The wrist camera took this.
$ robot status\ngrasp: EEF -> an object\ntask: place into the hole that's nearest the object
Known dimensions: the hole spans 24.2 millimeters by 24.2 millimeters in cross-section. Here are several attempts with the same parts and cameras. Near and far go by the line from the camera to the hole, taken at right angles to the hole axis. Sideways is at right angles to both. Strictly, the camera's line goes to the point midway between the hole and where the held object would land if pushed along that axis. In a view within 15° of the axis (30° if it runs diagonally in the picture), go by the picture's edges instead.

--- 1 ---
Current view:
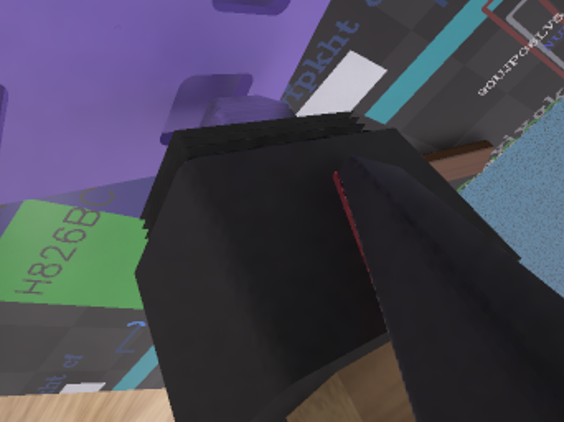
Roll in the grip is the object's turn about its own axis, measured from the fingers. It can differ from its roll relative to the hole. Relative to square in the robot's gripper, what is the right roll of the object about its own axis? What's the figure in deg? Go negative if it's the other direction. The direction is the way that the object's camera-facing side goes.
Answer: -3
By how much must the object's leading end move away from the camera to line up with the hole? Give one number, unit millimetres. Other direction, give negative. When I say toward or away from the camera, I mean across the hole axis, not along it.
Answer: 1.7
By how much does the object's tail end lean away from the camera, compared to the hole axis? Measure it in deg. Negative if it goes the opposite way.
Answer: 0
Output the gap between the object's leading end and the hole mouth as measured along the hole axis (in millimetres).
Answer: 7.5 mm

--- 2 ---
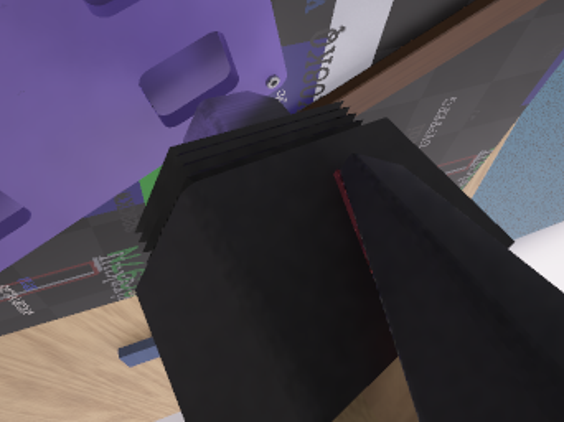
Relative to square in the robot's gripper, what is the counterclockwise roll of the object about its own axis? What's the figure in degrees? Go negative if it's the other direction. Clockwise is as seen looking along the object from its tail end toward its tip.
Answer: 4
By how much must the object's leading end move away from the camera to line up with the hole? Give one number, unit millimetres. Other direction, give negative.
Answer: -5.6
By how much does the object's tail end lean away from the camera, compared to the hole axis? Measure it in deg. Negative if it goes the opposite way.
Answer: 7
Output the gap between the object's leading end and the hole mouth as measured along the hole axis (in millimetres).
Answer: 9.3 mm
